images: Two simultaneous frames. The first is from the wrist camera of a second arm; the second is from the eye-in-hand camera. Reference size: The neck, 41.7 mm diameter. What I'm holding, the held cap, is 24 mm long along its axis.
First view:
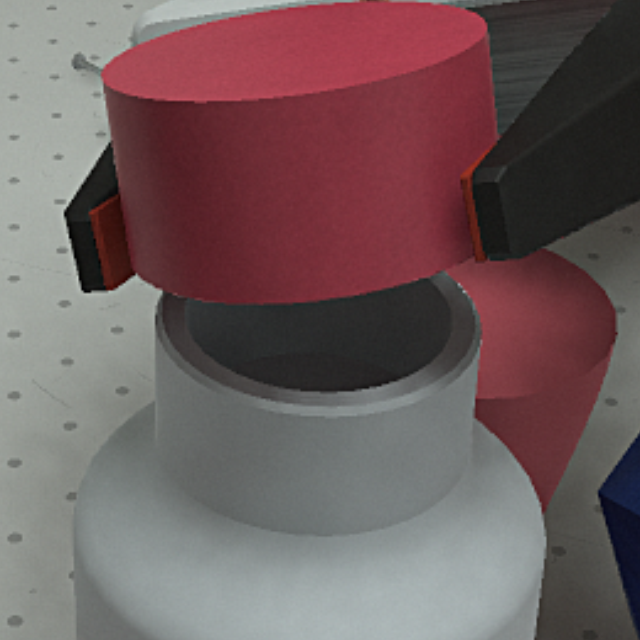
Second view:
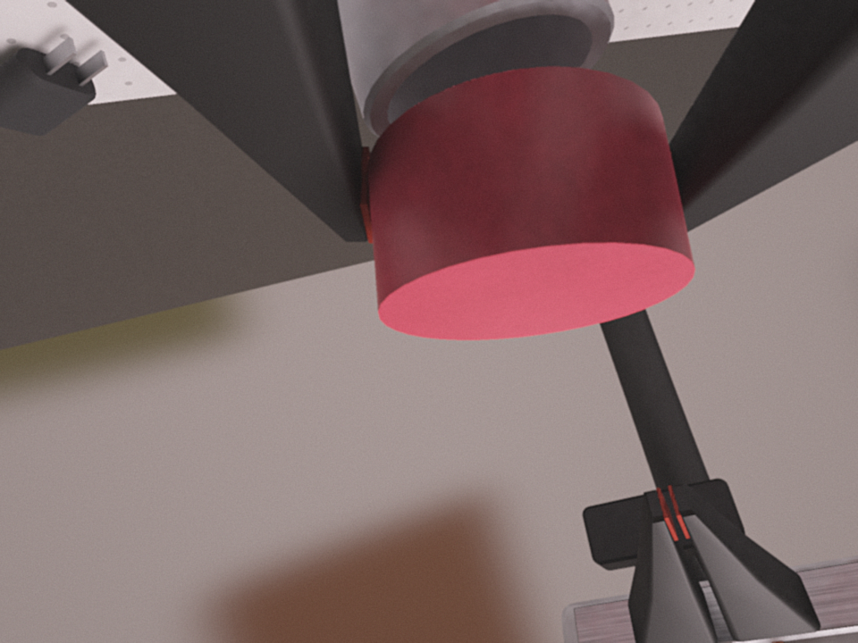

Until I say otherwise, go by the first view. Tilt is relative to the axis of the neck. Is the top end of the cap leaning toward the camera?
No

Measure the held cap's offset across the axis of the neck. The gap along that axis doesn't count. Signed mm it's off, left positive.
0.6 mm

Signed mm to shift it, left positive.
-0.6 mm

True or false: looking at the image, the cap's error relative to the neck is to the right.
False

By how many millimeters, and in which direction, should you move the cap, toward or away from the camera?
1.6 mm away from the camera

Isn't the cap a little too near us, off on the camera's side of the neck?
Yes

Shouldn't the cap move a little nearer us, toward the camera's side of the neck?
No

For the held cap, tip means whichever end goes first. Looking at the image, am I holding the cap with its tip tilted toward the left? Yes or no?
No

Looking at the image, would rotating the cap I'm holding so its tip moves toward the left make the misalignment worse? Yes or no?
No

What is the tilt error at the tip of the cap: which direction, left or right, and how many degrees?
Right, 9.5°
